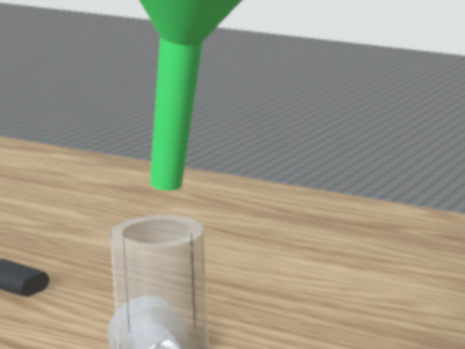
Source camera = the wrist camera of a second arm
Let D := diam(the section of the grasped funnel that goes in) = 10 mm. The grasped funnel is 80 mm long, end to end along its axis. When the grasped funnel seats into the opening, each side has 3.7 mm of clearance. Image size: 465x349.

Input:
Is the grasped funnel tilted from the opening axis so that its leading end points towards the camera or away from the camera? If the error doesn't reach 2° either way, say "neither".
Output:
Away

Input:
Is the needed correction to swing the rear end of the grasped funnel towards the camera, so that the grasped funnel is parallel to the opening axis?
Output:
No

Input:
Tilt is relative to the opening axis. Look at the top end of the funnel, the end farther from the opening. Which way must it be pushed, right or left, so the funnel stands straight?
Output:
Left

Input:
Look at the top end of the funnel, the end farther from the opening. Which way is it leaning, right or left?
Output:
Right

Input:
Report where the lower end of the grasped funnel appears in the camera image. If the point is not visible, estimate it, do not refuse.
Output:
(166, 183)

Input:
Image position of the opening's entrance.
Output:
(157, 230)

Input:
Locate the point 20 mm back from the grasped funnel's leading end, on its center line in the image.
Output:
(173, 111)

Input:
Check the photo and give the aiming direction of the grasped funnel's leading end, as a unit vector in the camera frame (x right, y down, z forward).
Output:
[-0.19, 0.89, 0.41]

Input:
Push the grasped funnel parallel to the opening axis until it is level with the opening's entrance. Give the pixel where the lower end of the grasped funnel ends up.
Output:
(168, 230)

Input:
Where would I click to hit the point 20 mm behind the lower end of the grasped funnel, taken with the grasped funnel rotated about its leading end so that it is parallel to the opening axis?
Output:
(162, 107)

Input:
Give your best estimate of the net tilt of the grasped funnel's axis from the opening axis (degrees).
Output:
11.1
